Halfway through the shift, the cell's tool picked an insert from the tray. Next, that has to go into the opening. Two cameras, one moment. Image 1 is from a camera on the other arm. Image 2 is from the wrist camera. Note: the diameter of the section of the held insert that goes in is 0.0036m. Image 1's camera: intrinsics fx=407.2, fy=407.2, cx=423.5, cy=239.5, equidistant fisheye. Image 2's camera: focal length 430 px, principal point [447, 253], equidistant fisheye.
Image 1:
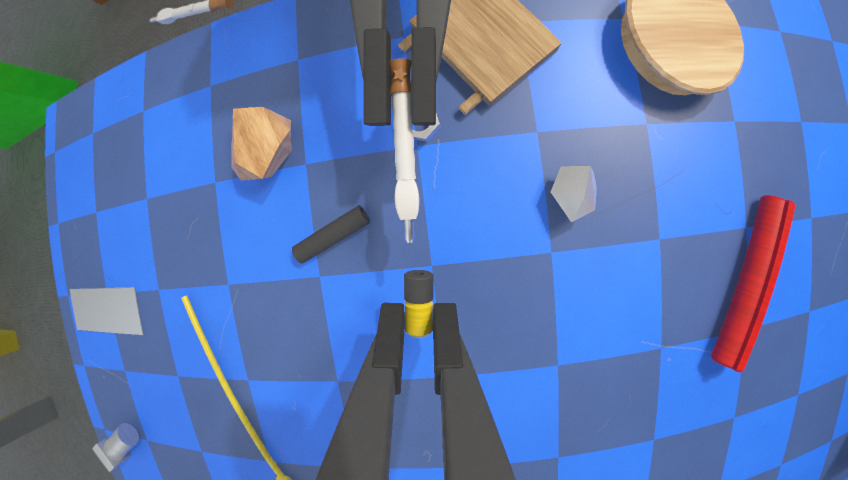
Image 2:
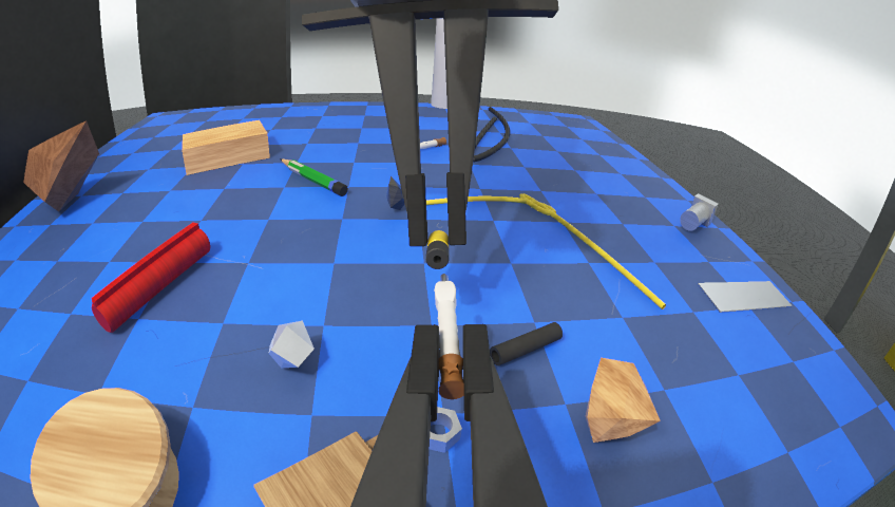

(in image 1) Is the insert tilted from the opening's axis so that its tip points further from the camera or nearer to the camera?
nearer
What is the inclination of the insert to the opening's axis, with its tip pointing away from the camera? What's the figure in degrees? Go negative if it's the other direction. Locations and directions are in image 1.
-6
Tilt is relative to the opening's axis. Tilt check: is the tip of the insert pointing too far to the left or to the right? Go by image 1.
right
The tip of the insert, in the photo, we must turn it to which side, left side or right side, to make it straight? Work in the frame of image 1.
left
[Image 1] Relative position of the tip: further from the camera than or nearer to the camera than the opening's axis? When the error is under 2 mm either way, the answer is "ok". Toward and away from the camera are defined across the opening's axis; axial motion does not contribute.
further
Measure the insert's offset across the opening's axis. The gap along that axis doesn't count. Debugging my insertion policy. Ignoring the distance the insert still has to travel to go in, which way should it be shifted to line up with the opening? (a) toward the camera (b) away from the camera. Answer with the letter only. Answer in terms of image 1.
a
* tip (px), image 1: [409, 242]
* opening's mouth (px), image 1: [418, 273]
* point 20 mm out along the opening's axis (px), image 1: [418, 218]
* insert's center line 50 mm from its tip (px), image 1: [401, 103]
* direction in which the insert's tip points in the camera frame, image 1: [0.06, 0.99, 0.13]
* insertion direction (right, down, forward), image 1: [0.00, 0.97, 0.23]
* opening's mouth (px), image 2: [437, 259]
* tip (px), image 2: [443, 275]
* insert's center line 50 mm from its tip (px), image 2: [450, 356]
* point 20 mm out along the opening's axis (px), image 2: [435, 280]
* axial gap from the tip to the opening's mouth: 11 mm
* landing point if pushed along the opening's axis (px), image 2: [444, 264]
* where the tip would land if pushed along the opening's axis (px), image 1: [410, 271]
